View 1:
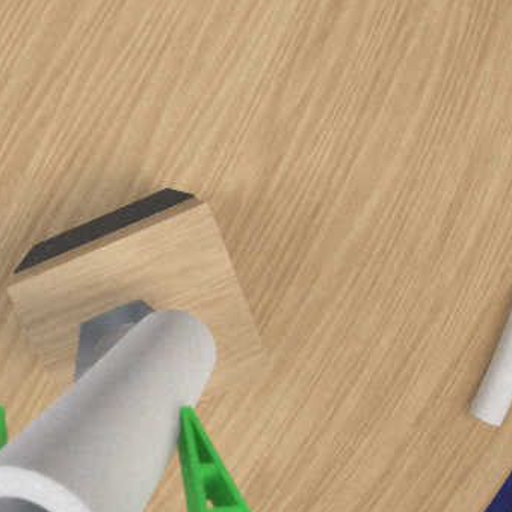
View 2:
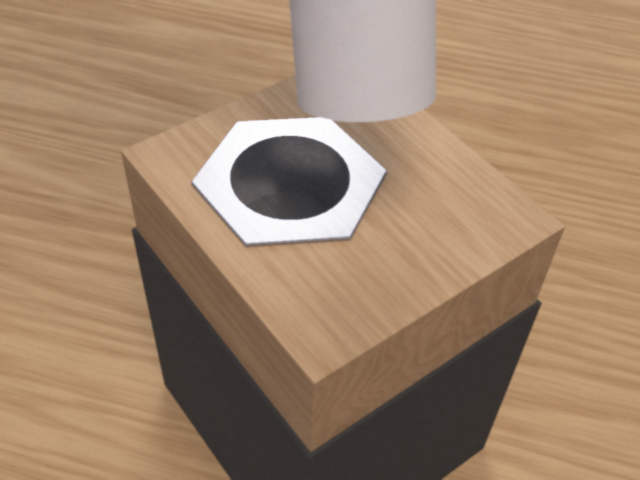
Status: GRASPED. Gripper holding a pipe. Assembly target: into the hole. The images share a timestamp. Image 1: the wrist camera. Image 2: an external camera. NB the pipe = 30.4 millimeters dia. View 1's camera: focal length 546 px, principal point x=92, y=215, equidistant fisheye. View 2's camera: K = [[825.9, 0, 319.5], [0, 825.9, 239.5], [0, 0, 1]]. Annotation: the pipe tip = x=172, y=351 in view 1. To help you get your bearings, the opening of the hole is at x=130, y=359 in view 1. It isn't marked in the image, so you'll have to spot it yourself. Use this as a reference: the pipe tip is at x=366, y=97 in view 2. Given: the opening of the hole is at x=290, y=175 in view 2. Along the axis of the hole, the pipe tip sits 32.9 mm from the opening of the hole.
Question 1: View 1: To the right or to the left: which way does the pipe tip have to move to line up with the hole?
Left
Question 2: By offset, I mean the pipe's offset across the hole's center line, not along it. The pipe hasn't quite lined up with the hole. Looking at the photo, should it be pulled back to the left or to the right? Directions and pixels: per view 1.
It should be pulled back to the left.
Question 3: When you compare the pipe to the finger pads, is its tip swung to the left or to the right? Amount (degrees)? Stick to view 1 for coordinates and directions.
Right, 21°
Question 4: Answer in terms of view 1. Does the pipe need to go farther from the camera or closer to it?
Farther from the camera, by 10 mm.
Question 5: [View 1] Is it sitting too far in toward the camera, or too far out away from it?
Too far in toward the camera
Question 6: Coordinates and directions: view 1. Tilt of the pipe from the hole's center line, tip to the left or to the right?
Right
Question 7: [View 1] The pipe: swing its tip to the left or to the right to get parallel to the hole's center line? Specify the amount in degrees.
Left, 21°
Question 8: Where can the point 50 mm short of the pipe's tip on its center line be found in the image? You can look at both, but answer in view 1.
x=127, y=413
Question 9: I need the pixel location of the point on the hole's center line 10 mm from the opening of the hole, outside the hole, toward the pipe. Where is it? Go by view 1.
x=132, y=368
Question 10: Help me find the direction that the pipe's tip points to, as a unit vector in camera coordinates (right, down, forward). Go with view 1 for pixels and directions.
[0.36, -0.09, 0.93]
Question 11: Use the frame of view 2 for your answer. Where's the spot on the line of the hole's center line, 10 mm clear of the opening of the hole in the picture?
x=290, y=146
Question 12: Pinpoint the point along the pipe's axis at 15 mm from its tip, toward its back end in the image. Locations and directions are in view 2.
x=363, y=29
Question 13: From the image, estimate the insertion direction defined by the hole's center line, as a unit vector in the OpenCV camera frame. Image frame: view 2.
[-0.03, 0.65, 0.76]
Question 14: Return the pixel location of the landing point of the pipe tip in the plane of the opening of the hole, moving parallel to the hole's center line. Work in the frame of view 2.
x=356, y=199
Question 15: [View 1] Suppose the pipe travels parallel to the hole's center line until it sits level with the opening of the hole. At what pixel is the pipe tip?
x=160, y=324
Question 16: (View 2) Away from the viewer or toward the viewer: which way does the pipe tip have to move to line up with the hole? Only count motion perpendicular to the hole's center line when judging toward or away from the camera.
Away
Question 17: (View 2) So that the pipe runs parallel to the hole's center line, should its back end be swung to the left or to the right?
Right
